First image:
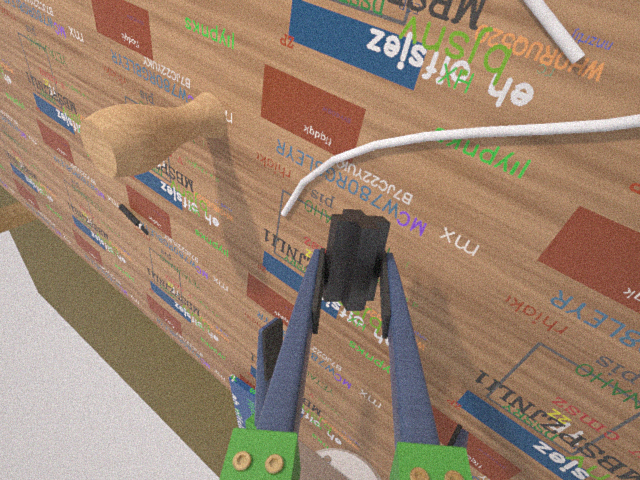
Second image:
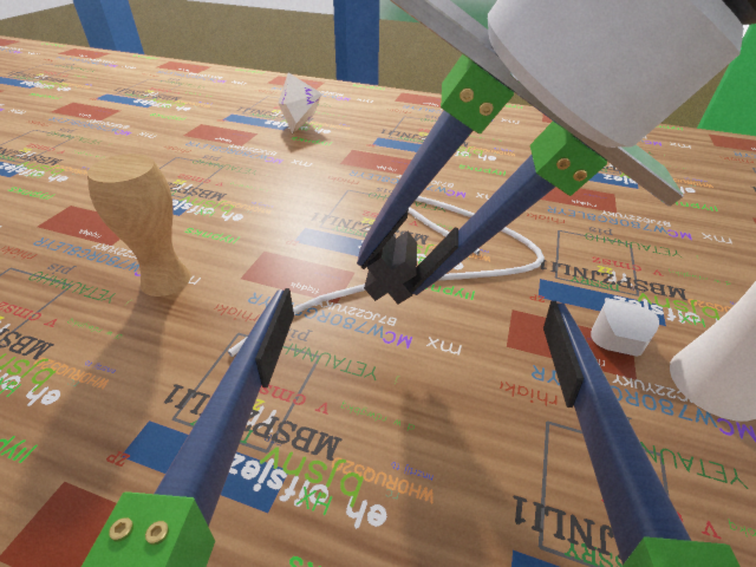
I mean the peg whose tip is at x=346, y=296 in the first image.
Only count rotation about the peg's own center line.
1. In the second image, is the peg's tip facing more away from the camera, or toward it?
toward
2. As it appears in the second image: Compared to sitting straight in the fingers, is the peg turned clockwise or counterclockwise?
clockwise
